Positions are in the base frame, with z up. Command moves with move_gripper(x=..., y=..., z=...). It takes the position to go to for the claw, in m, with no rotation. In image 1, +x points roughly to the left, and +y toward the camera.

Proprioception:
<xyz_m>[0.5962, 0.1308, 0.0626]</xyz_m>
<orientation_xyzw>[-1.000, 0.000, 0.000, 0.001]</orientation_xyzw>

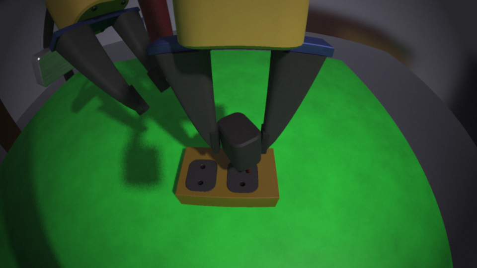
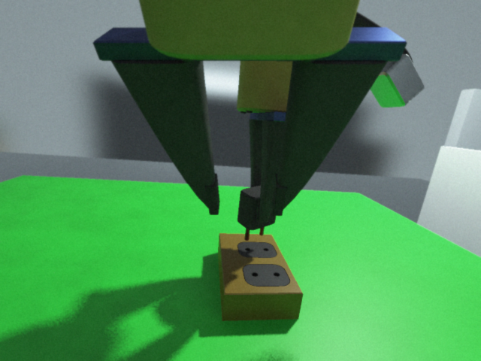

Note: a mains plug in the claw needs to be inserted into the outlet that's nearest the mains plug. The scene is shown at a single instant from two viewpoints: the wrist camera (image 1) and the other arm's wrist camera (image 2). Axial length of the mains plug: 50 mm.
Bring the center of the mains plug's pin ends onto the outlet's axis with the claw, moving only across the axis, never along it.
move_gripper(x=0.5962, y=0.1351, z=0.0626)
